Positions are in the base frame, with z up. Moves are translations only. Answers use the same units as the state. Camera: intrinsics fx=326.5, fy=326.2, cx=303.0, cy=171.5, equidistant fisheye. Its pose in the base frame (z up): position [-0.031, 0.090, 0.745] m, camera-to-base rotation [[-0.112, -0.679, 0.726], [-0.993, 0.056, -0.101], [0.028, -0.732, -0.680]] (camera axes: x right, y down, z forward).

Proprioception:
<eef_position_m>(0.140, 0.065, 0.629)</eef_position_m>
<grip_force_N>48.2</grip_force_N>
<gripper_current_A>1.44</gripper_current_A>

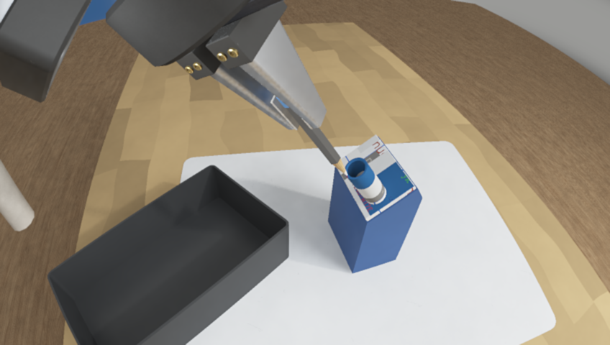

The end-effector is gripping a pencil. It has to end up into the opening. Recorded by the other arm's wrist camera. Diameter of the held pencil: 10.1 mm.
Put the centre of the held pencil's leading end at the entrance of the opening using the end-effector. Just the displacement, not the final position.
(0.002, -0.007, 0.005)
